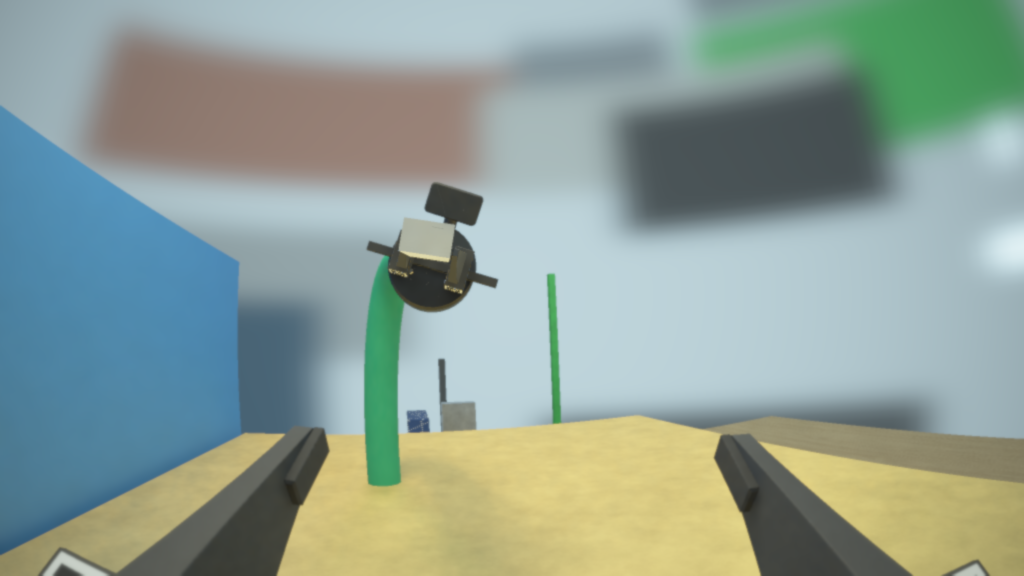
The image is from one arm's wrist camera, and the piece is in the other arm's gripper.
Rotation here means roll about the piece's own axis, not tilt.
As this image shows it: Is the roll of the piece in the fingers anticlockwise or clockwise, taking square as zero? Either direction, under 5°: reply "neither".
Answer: anticlockwise
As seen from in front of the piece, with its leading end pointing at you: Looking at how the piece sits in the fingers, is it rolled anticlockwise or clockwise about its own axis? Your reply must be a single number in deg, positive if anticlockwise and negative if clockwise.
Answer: 8
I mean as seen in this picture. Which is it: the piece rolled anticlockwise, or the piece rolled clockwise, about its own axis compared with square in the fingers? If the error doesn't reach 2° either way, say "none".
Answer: anticlockwise
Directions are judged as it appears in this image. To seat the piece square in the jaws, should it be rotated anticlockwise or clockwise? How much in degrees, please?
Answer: clockwise, 8°
